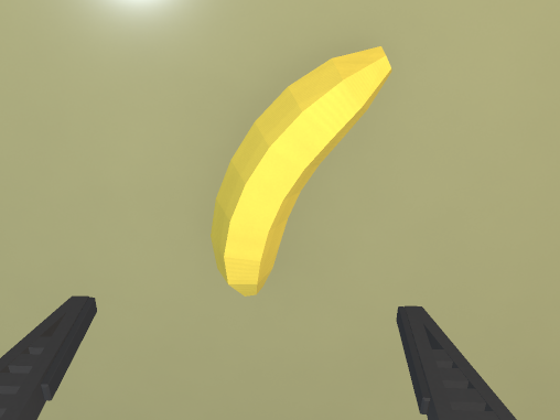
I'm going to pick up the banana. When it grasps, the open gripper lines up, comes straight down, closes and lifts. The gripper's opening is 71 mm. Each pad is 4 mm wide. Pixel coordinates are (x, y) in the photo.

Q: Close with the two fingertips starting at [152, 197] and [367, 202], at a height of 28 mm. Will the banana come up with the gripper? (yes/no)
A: no
